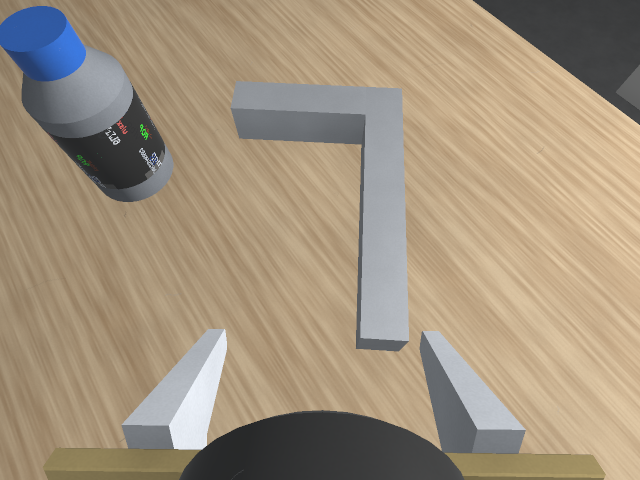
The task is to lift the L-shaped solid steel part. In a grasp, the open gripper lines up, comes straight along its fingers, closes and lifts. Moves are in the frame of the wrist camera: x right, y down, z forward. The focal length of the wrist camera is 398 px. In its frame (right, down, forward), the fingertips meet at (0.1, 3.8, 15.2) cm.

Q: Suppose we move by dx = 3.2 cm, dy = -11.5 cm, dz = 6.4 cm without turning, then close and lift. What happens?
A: The fingers miss it, and close on air.
